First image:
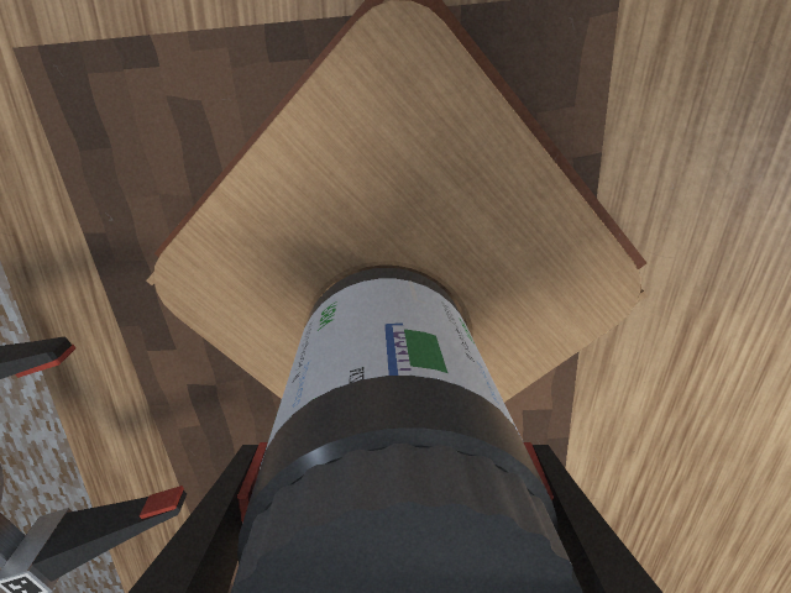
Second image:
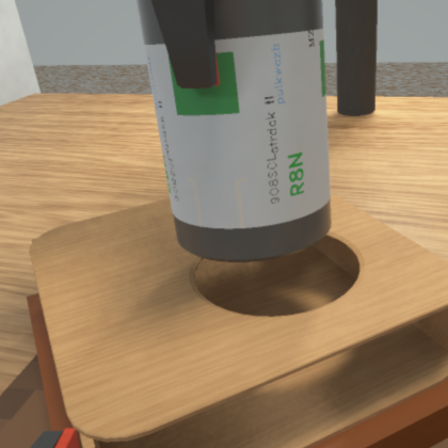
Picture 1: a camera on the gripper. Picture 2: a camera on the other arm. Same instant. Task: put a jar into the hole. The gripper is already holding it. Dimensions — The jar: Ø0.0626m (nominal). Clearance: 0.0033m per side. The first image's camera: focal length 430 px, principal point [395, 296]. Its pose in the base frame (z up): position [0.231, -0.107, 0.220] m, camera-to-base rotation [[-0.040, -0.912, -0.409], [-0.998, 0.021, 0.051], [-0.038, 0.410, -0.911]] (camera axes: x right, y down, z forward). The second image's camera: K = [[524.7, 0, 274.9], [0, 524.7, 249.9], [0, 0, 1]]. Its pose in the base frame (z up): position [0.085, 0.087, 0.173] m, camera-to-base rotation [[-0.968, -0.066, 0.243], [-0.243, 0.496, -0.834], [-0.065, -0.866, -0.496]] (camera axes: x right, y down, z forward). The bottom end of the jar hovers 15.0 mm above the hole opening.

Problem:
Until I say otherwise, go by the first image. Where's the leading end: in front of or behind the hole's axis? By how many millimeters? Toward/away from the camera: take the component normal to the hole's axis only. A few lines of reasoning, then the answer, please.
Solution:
The first image: leading end at [384, 342], hole at [387, 341]
The second image: leading end at [254, 231], hole at [276, 264]
Let g be the gap along the axis, d the offset away from the first image's camera, and s the offset to the right in the first image
s ≈ -1.2 mm
In the first image it looks 0.6 mm out along the axis: 0.5 g + 0.86 d + 0.01 s = 0.6
In the second image it looks 14.0 mm out along the axis: 0.85 g - 0.22 d + 0.47 s = 14.0
Solving: g = 15.1 mm, d = -8.0 mm
Answer: in front, 8.0 mm

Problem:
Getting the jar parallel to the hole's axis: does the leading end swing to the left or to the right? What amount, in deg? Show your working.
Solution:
Leading end at [384, 342]
50 mm back along its center line: [391, 424]
If it were straight, that would be at [374, 431]
The difference has a component of 15.8 px to the right
At about 3.51 px/mm, that's 15.8 / 3.51 = 4.5 mm
Its rear end leans asin(4.5 / 50) = 5° that way, so its leading end points to the left
Answer: right, 5°

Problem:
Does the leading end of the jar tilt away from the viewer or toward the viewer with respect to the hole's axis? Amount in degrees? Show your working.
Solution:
If it were straight, the jar would be seen about 31° from end-on
It's seen about 28° from end-on
Its rear end leans 31 - 28 = 3° toward the viewer, so its leading end points away from the viewer
Answer: away, 3°
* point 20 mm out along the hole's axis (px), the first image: [385, 367]
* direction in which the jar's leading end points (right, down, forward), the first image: [-0.06, -0.37, 0.93]
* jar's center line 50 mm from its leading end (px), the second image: [241, 106]
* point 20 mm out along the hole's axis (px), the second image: [273, 221]
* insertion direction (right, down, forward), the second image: [0.07, 0.87, 0.50]
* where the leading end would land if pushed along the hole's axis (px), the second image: [257, 263]
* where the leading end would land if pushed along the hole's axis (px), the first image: [387, 324]

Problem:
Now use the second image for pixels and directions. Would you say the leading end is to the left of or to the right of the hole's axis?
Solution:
left

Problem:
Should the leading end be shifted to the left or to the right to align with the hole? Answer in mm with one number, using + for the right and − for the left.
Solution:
7.8
